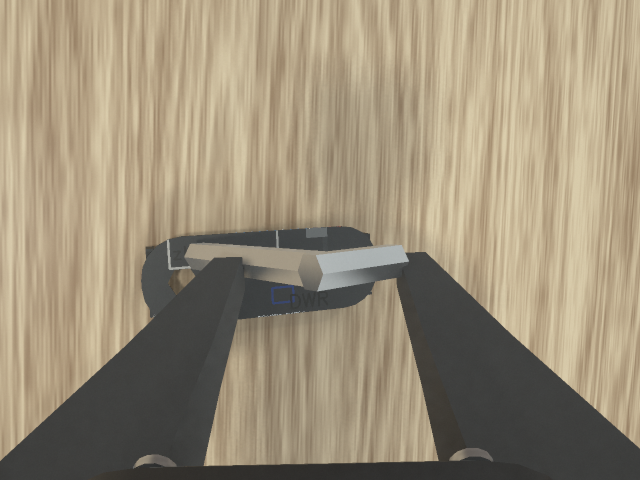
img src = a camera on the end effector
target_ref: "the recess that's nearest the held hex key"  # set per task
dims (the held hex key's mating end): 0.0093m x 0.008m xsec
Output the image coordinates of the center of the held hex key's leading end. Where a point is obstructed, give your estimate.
[196, 255]
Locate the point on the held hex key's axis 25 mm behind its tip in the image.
[236, 260]
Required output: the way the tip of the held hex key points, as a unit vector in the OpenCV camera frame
[-0.63, -0.03, 0.78]
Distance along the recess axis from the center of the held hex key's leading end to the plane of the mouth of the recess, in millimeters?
Can't tell exactly when looking along the axis: roughly 0 to 14 mm. A side view would help.
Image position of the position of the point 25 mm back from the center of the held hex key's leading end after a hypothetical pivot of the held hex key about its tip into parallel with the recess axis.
[204, 264]
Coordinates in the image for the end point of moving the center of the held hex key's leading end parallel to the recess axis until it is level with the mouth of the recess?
[194, 253]
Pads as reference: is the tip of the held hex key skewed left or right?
left
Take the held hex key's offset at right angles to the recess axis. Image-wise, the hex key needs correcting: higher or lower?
Lower
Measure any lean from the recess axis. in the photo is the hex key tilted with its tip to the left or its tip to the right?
left
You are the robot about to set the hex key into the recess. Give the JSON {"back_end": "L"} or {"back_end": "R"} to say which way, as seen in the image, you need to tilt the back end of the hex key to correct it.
{"back_end": "L"}
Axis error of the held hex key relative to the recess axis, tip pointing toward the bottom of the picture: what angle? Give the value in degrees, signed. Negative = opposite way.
1.9
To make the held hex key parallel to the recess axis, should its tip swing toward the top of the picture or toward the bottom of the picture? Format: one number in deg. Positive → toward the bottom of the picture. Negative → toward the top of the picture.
-1.9
